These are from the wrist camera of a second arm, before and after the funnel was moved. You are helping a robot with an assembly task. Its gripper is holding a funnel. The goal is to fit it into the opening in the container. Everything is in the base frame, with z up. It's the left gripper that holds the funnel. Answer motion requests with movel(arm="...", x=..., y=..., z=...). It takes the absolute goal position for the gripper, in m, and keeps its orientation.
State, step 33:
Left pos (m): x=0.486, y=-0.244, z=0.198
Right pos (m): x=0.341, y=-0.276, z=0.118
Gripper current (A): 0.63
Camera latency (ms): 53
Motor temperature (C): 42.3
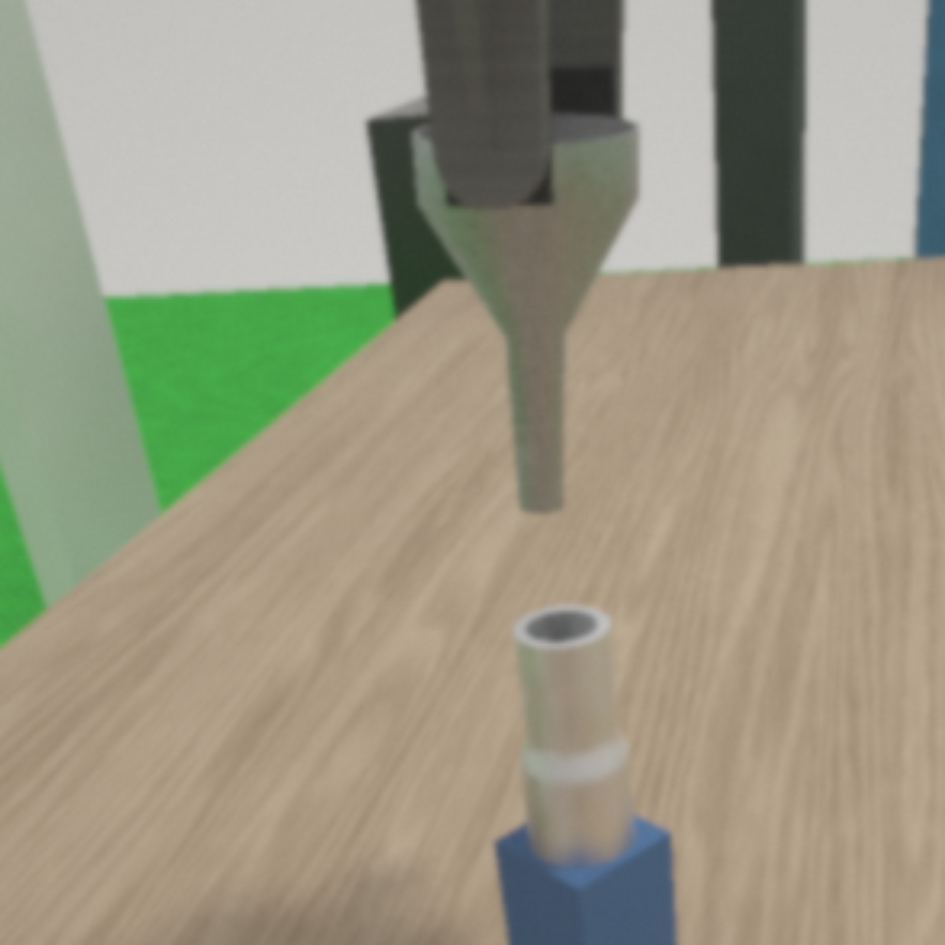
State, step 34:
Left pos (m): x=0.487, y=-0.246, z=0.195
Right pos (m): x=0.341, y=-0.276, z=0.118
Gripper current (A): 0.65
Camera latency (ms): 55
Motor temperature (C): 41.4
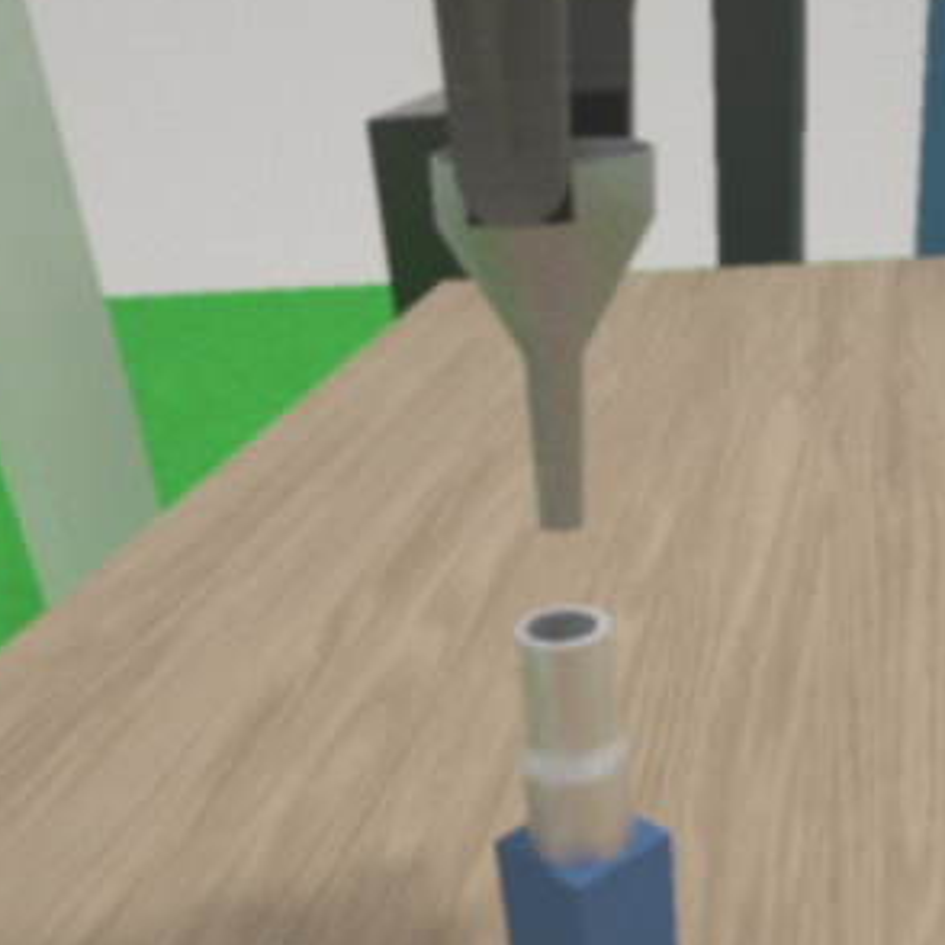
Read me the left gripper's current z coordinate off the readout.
0.195 m
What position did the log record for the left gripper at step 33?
x=0.486, y=-0.244, z=0.198
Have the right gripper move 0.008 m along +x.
movel(arm="right", x=0.349, y=-0.276, z=0.118)
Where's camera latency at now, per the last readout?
55 ms
